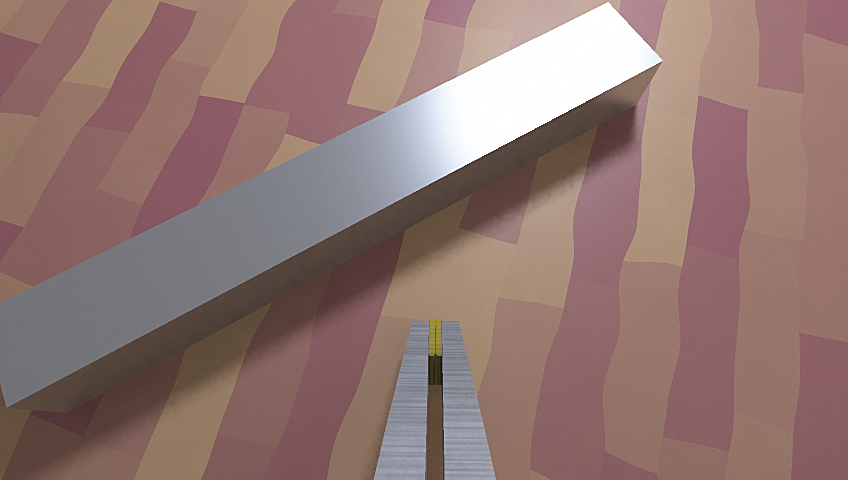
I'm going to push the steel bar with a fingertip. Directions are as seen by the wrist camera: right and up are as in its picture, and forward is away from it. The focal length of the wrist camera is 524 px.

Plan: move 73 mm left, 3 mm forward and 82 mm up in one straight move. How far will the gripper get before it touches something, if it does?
About 39 mm
